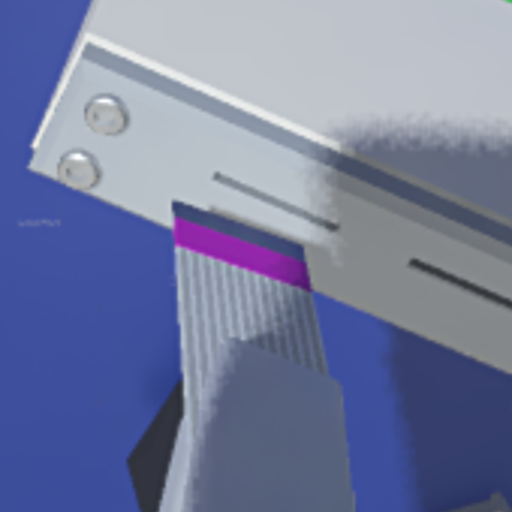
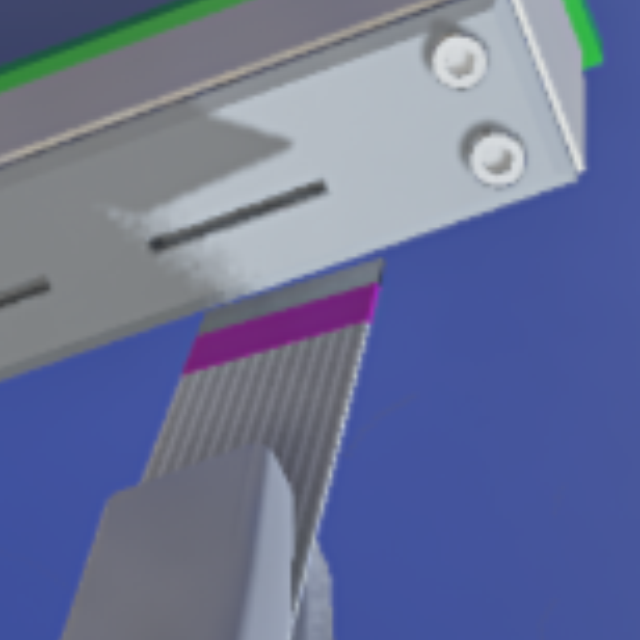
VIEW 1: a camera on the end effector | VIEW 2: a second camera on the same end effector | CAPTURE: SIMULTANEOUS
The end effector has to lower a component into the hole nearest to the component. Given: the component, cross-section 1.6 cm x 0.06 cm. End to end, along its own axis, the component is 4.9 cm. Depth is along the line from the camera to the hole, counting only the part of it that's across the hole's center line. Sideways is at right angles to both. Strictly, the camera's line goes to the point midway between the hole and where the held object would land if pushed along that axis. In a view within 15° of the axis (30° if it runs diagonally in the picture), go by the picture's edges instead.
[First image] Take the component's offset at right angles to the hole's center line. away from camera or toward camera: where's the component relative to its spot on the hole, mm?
toward camera, 6.0 mm
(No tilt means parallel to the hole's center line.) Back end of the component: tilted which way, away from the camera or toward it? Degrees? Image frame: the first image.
Toward the camera, 9°
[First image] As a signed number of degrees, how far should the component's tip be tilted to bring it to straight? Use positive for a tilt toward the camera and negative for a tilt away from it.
+9°
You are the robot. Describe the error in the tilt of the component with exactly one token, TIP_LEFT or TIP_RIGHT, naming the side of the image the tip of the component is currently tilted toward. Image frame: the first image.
TIP_LEFT
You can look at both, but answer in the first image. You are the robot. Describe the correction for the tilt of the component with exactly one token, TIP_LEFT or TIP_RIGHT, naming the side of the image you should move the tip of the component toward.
TIP_RIGHT
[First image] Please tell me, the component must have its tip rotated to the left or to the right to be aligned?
To the right.
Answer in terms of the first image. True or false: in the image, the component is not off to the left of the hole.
False
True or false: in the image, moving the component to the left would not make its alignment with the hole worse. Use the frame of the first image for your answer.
False
